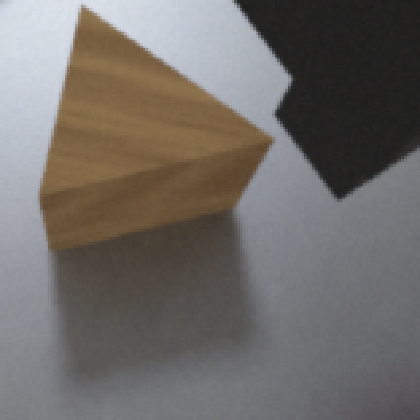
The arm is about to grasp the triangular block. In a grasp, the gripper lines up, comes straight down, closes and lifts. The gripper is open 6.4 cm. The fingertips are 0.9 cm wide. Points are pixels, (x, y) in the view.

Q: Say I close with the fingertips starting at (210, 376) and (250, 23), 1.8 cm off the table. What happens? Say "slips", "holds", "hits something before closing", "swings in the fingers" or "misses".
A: holds
